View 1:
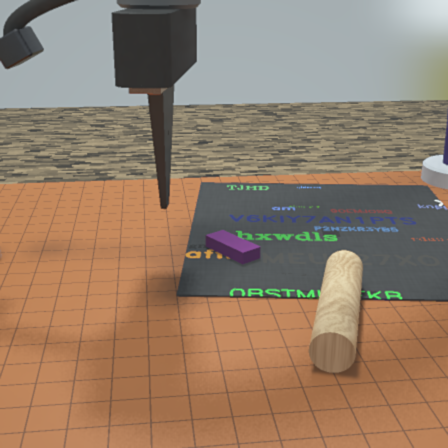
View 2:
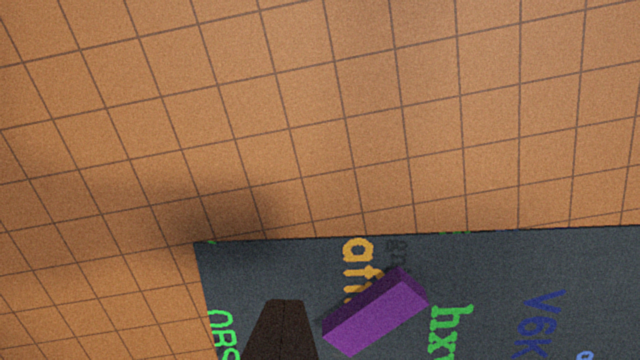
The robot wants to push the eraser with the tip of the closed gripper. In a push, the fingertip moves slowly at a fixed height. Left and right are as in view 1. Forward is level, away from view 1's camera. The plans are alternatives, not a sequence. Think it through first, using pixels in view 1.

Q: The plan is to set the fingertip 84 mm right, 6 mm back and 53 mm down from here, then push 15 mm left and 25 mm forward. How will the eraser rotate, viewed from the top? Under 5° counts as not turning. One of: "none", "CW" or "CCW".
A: Center of mass: [232, 246]
Path: [261, 267] to [243, 255]
The line of the push goes through the center of mass.
That leaves almost no lever to turn it.
Answer: none

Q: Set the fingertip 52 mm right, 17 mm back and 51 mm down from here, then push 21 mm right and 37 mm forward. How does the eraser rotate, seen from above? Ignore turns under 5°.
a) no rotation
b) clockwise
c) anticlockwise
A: Center of mass: [232, 246]
Path: [225, 270] to [247, 253]
Looking along the push, its line passes 20 mm right of the center of mass.
Pushing on the right turns it counterclockwise.
Answer: c

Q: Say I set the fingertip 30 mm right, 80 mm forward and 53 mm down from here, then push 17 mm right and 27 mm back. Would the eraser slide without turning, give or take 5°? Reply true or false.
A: Center of mass: [232, 246]
Path: [203, 230] to [220, 240]
The line of the push goes through the center of mass.
That leaves almost no lever to turn it.
Answer: true

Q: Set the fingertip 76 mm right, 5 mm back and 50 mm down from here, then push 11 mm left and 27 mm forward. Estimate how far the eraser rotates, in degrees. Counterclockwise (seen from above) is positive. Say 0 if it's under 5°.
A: Center of mass: [232, 246]
Path: [252, 263] to [239, 251]
The line of the push goes through the center of mass.
That leaves almost no lever to turn it.
Answer: 0

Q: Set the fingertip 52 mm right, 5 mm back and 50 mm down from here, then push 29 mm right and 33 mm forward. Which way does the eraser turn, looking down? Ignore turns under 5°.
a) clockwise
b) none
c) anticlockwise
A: Center of mass: [232, 246]
Path: [225, 263] to [257, 248]
Looking along the push, its line passes 23 mm right of the center of mass.
Pushing on the right turns it counterclockwise.
Answer: c
